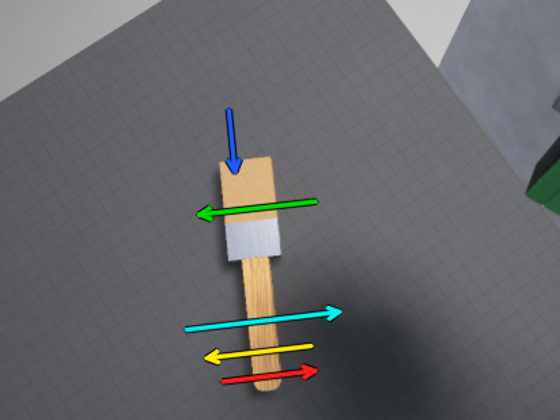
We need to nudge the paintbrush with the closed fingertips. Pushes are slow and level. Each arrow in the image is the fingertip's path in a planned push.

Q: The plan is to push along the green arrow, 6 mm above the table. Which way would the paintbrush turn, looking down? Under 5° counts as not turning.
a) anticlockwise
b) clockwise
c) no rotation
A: a

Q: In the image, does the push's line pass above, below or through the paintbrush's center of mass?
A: Above it

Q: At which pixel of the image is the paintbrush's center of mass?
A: (255, 256)

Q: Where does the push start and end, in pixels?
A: From (315, 201) to (199, 214)
